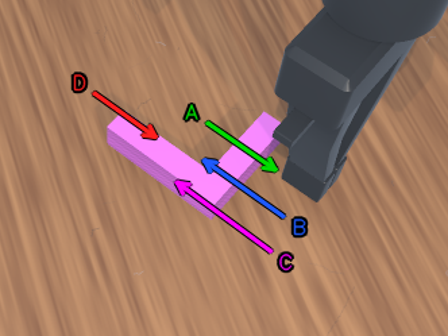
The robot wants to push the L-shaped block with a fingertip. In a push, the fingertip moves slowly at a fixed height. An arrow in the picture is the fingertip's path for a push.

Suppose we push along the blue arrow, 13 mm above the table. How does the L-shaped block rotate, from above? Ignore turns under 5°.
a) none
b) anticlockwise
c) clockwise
a
